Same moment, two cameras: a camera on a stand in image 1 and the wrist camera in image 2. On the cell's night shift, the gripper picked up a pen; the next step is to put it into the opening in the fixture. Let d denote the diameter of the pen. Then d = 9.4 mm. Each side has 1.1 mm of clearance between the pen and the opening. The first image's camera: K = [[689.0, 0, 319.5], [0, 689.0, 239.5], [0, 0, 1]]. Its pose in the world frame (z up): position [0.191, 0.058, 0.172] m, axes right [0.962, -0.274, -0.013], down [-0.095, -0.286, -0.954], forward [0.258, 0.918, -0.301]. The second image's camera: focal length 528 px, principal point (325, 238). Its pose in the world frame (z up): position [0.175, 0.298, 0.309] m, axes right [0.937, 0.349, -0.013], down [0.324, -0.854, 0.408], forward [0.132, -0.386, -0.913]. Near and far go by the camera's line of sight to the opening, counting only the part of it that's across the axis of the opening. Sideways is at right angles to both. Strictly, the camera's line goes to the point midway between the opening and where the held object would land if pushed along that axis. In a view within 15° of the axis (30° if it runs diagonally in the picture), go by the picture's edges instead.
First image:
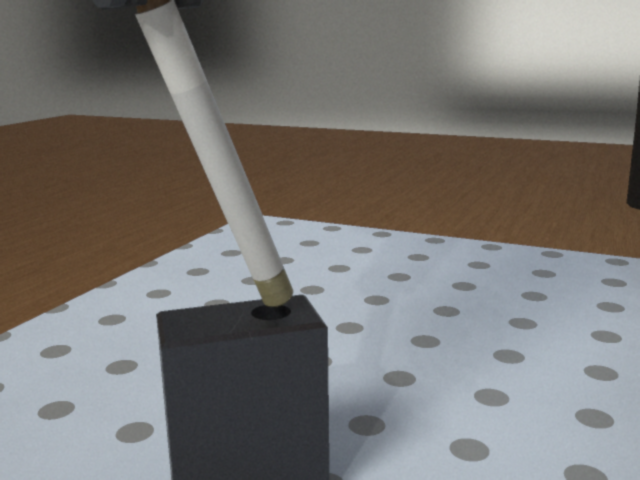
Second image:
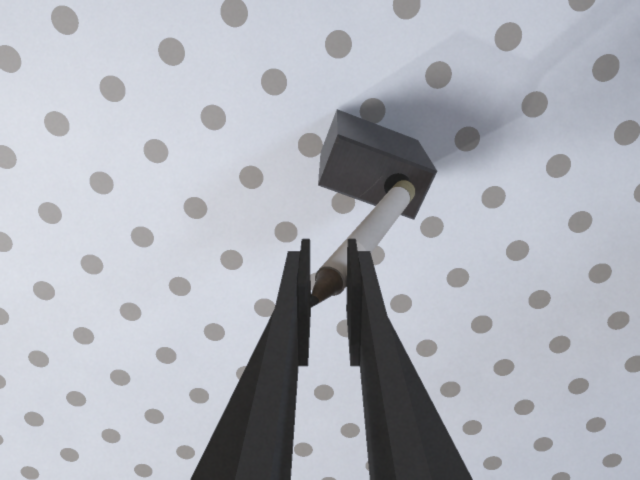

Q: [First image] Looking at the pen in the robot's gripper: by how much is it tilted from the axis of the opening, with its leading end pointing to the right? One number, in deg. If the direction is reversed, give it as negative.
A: +18
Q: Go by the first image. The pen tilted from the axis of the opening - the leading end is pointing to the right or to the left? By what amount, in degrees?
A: 18° right
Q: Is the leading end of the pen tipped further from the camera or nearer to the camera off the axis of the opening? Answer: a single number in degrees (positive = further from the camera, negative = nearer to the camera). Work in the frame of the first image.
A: +12
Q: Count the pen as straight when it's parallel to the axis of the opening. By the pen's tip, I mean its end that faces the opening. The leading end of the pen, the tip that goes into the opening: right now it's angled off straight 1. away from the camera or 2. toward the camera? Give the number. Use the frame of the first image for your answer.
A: 1
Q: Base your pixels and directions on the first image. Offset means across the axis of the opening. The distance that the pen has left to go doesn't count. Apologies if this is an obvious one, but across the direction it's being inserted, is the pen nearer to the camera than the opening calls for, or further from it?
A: further
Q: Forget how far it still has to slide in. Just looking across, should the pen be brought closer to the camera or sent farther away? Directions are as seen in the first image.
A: closer
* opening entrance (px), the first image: (271, 312)
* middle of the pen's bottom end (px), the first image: (279, 298)
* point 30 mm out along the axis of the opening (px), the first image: (267, 212)
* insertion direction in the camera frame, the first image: [0.01, 0.95, 0.30]
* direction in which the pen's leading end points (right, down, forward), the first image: [0.30, 0.82, 0.49]
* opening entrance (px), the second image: (397, 186)
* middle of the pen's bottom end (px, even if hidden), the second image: (404, 190)
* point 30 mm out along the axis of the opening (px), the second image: (406, 211)
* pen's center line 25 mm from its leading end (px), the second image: (388, 209)
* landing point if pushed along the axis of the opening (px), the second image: (403, 187)
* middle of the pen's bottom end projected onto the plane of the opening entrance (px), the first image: (279, 310)
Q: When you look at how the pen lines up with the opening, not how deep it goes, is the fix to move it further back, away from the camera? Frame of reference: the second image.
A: No
